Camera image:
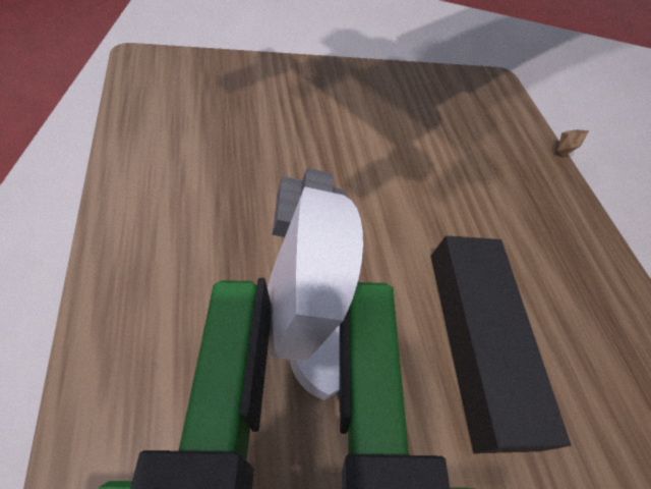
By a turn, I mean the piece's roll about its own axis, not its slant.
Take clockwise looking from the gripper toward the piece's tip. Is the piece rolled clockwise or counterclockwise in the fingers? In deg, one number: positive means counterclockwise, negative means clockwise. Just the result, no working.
-17

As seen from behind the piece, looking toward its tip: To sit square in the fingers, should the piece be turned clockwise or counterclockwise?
Counterclockwise

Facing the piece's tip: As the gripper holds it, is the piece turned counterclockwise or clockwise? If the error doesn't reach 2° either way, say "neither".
Counterclockwise
